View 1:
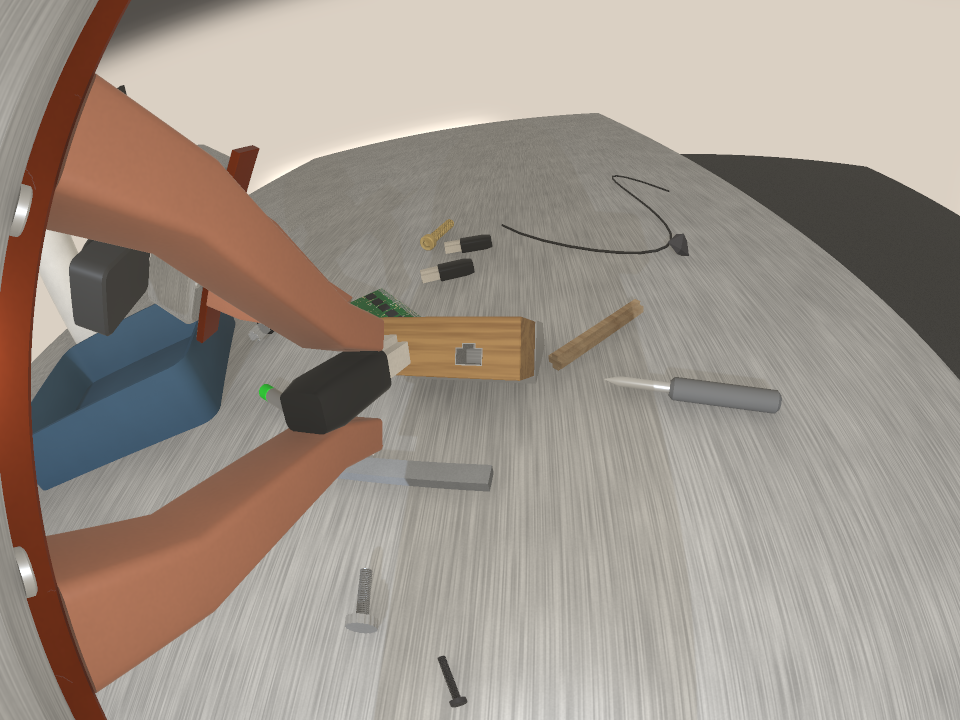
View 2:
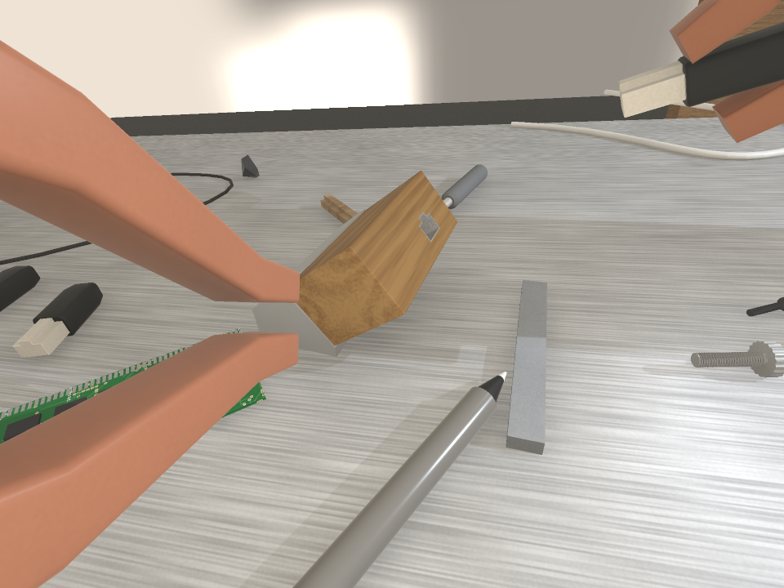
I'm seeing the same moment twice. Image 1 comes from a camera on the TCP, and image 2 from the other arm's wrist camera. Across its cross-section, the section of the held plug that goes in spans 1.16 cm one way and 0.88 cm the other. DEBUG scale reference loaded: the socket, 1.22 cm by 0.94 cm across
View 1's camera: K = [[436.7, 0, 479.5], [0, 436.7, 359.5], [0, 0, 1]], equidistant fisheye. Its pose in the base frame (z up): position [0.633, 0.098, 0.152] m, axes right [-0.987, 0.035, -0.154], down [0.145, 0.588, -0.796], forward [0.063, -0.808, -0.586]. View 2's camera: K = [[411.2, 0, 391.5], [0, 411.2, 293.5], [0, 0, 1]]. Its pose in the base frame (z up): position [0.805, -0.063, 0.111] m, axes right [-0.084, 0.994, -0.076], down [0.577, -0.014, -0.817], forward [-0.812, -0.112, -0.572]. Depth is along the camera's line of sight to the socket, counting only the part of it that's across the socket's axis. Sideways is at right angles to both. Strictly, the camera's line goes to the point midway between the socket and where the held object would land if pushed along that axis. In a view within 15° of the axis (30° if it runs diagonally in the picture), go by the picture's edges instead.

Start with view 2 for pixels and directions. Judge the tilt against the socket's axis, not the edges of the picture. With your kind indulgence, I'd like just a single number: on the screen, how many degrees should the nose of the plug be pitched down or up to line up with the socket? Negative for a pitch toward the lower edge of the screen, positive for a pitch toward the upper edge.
-16°
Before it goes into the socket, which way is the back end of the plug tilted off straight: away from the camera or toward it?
The back end is tilted 4° away from the camera.
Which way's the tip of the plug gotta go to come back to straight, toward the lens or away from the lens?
Away
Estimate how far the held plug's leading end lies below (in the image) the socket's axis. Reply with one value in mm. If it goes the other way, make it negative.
-2.9
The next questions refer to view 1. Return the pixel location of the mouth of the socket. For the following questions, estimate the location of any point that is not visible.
[468, 356]
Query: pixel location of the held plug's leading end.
[392, 352]
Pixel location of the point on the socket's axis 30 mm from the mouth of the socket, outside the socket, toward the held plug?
[444, 357]
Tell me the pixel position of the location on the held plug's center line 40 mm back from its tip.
[312, 406]
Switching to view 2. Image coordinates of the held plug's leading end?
[621, 101]
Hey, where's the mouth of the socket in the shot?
[429, 227]
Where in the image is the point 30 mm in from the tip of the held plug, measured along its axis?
[751, 60]
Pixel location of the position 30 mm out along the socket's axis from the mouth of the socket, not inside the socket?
[492, 189]
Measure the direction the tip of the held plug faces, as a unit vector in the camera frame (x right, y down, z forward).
[-0.86, 0.13, 0.50]
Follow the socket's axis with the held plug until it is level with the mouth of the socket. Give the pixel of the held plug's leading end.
[427, 220]
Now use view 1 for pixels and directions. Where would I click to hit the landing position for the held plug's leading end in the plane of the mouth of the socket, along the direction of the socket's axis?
[471, 350]
